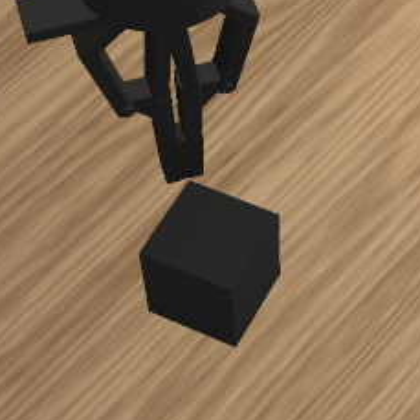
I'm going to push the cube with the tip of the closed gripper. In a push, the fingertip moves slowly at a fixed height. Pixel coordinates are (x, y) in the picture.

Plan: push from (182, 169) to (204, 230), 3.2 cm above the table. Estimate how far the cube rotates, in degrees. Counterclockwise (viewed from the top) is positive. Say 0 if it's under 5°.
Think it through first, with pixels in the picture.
In the picture, it goes mostly down.
The center of mass is at (212, 264). Projected to the push's height, it's at (211, 251).
The push's line passes through the center of mass.
Pushing down, through the center of mass, slides it with almost no turn.
Answer: 0
